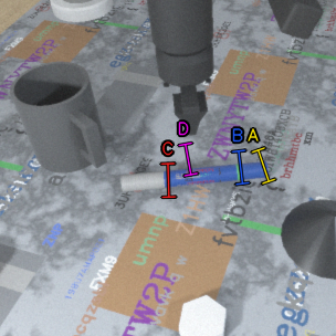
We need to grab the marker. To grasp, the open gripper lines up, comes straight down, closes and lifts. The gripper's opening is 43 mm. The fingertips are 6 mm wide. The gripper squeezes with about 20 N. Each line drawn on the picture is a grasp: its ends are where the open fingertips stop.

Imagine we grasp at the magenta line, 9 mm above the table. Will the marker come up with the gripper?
No.
